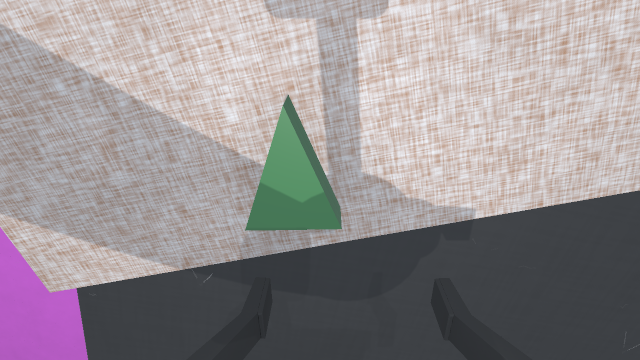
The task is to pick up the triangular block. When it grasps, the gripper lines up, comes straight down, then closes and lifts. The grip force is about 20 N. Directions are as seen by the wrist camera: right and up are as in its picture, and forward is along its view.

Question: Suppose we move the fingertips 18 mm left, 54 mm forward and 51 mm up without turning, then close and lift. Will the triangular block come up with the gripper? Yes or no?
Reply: Yes

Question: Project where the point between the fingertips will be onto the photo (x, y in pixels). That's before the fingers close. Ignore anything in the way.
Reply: (314, 176)

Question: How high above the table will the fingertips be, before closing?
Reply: 13 mm

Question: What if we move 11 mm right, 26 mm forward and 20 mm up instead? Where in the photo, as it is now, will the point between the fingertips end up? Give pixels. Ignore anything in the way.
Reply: (368, 236)

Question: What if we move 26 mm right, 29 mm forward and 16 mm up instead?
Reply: (395, 242)

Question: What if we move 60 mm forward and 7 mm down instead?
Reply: (342, 270)

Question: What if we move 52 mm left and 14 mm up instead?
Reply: (235, 257)

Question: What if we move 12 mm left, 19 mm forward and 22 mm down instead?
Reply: (323, 320)

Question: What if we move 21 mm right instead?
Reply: (398, 289)

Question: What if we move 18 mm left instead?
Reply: (311, 289)
